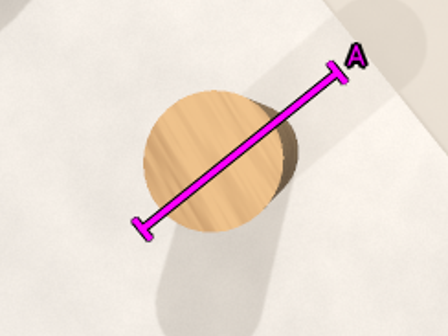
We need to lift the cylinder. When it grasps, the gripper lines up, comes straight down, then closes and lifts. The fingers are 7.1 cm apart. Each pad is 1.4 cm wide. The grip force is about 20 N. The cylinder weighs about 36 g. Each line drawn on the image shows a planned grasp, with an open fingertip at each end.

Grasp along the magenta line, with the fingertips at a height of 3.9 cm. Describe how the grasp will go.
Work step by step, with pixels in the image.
Open fingertips: (142, 229) and (337, 72)
Way in: clear.
The fingers overlap it by 2.4 cm from their tips.
Width at the pads: 3.4 cm
Once gripped, the pads press on it head-on.
Weight: about 36 g
Center of mass: (234, 155), 0.1 cm horizontally from the middle of where it's gripped
The pads can hold that.
Answer: It's held firmly, and lifts cleanly.
